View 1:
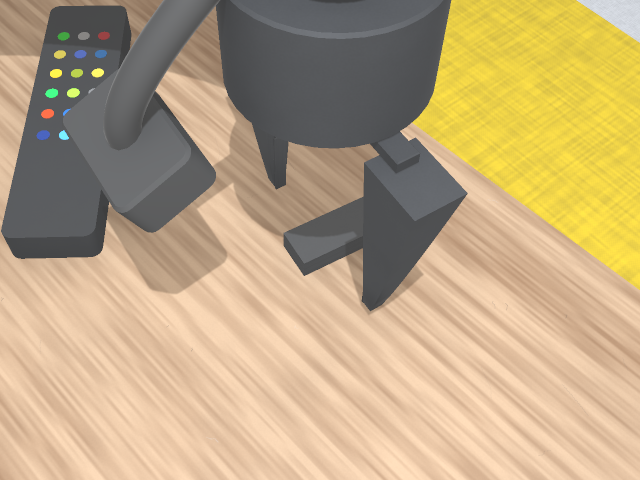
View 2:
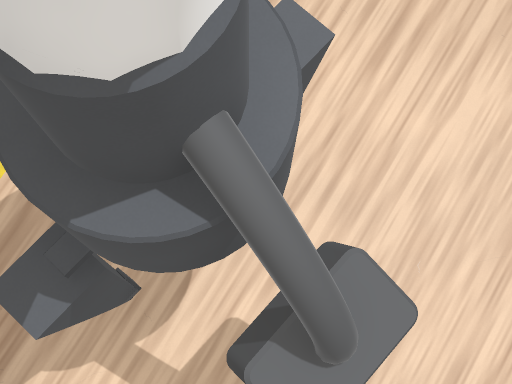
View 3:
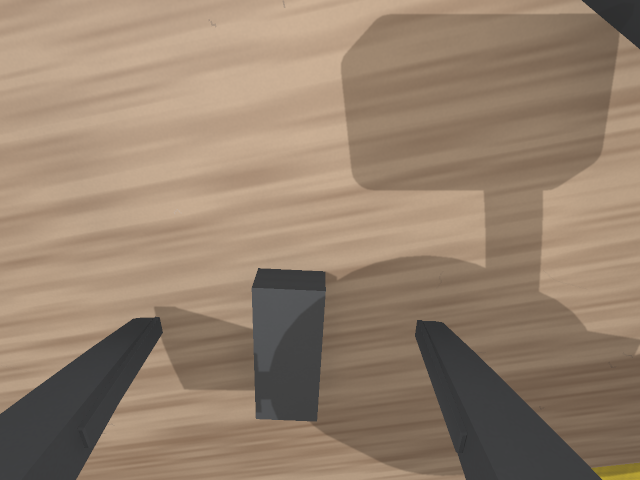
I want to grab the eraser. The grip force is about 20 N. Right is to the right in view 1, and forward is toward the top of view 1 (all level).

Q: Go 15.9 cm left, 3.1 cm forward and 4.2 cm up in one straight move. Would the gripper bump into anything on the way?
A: No.
